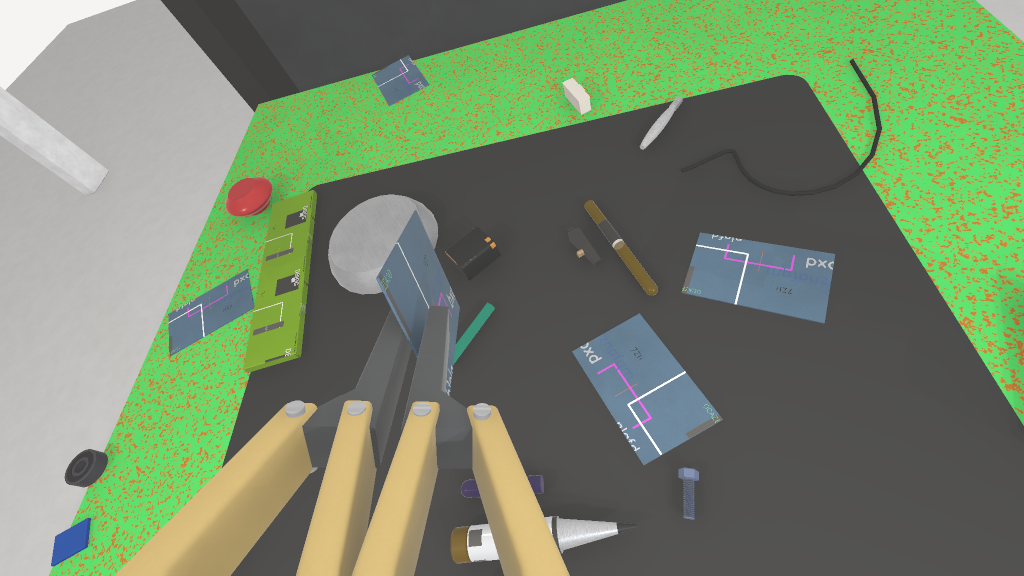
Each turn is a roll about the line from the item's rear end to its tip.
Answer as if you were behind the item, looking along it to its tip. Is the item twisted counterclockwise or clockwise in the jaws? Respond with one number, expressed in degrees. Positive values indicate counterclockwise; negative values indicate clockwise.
21.9

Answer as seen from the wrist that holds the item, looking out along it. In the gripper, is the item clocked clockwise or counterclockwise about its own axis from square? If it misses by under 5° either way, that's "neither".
Counterclockwise

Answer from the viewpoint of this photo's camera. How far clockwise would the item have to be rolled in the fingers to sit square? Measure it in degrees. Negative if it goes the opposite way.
21.9

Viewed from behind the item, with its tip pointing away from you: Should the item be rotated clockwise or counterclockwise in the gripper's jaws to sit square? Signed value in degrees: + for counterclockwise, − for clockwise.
-21.9
